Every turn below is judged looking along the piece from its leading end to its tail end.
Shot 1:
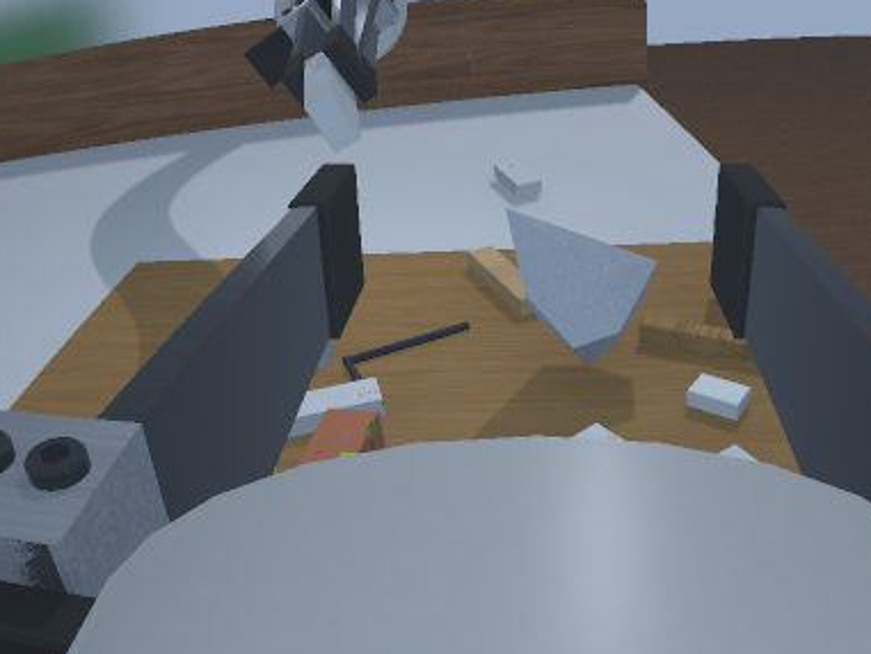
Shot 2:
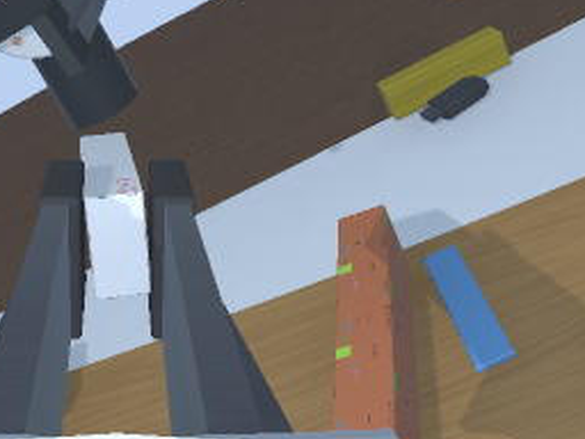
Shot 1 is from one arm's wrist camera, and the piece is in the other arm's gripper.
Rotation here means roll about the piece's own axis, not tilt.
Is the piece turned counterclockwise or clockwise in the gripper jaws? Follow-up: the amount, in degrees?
5° clockwise
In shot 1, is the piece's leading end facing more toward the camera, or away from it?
Toward
